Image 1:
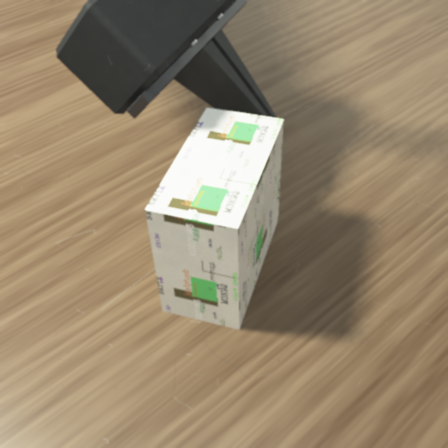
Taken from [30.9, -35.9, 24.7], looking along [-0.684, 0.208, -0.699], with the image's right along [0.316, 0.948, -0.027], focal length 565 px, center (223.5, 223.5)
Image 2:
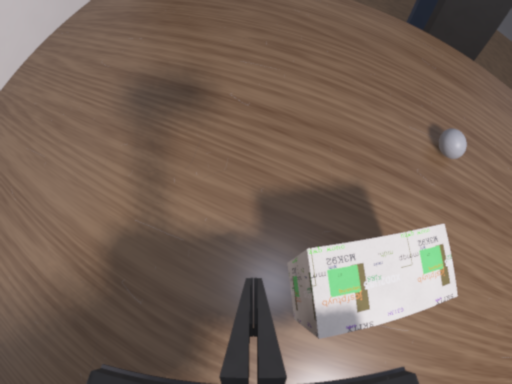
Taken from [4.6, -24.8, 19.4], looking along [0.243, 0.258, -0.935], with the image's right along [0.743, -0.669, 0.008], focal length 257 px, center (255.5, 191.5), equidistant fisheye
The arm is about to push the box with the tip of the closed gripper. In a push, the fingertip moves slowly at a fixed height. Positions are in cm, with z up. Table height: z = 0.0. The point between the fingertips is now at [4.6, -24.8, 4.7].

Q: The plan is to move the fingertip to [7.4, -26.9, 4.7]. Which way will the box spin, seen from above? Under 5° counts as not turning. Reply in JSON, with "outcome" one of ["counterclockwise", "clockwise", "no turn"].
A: {"outcome": "no turn"}
